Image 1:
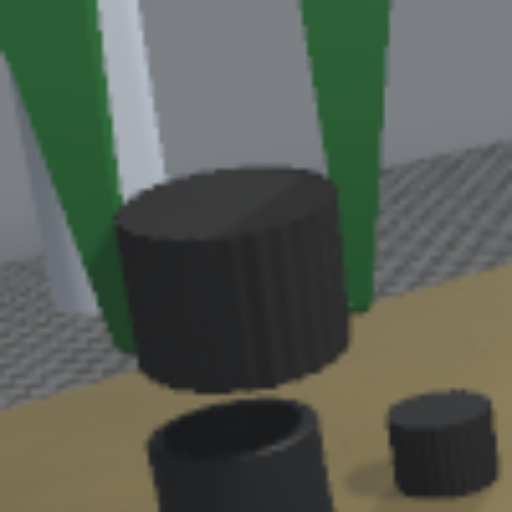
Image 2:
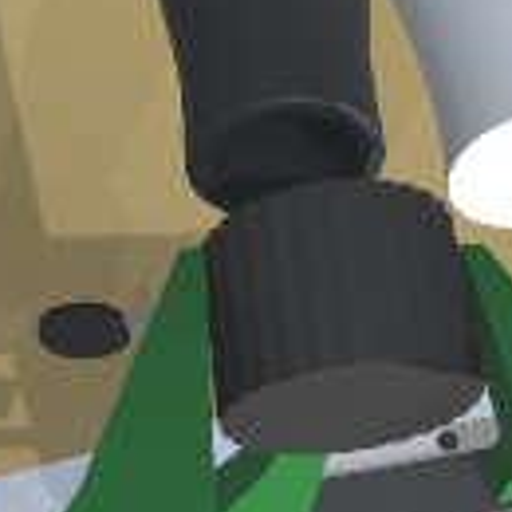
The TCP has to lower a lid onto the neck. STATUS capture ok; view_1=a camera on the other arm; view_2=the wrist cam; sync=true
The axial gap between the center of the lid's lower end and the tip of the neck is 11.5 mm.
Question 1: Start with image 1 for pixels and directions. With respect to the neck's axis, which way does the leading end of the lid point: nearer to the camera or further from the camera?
Further
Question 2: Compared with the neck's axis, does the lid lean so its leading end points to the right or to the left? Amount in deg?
Left, 2°
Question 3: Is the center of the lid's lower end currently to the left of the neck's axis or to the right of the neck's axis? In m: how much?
Right, 0.004 m
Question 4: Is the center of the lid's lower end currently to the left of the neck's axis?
No
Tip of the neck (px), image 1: (231, 427)
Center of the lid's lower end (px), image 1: (244, 346)
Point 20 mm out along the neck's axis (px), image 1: (207, 291)
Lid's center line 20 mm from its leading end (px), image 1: (226, 210)
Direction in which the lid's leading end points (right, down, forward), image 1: [0.09, 0.88, 0.47]
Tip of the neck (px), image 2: (286, 165)
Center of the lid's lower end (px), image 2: (326, 241)
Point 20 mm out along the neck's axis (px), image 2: (301, 304)
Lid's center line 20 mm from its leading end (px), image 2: (351, 399)
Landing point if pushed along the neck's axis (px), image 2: (316, 164)
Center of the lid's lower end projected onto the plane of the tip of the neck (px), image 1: (257, 423)
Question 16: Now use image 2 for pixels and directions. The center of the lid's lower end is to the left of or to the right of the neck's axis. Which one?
Right
